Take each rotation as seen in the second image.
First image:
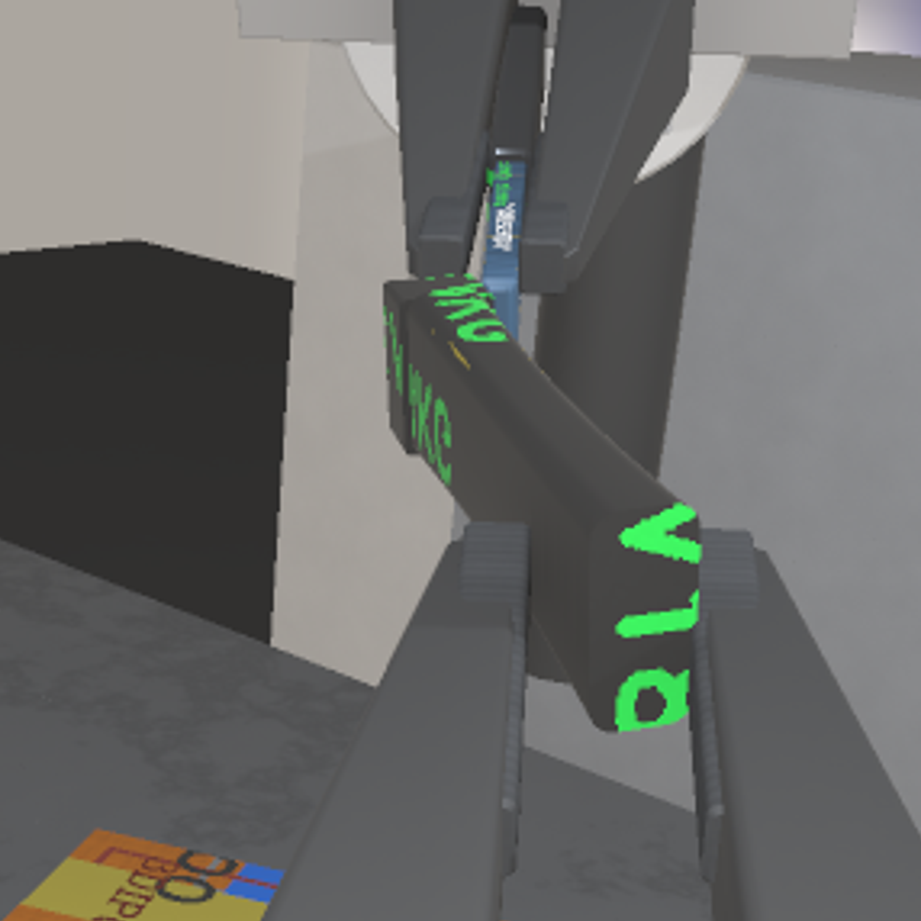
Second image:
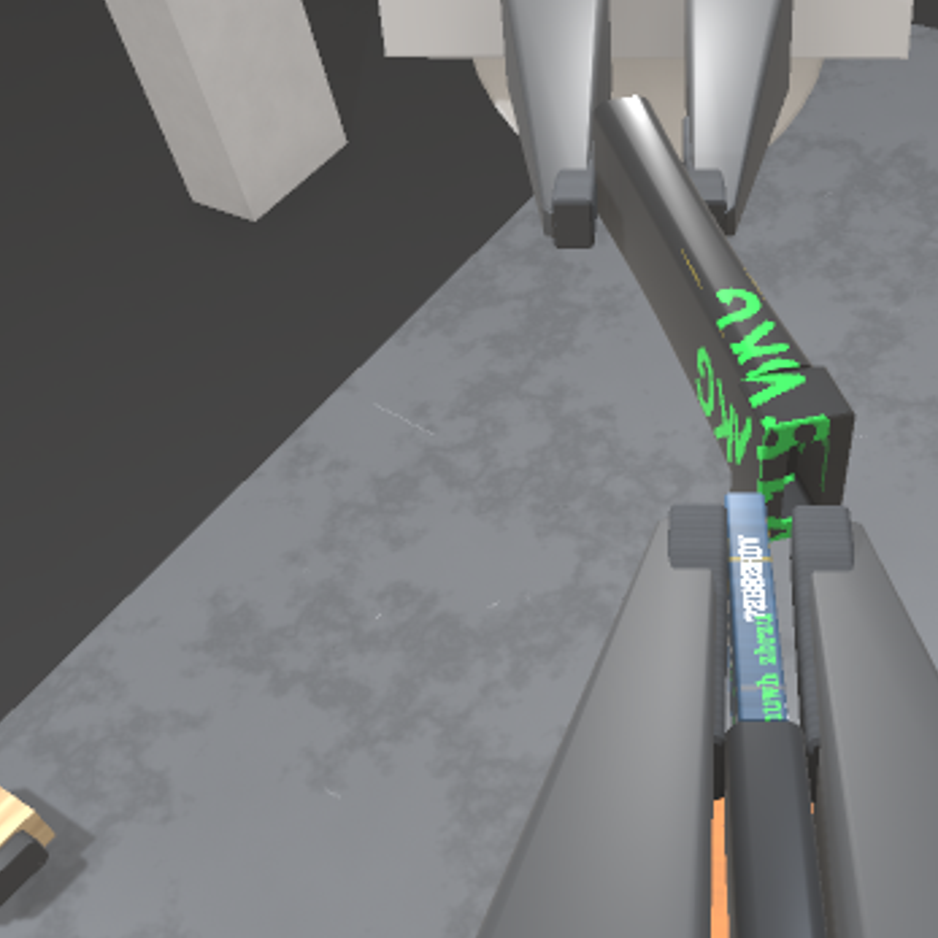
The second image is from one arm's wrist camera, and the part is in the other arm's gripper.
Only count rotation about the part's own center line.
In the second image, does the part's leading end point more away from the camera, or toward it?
toward
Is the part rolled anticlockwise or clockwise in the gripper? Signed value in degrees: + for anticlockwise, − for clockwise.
-2
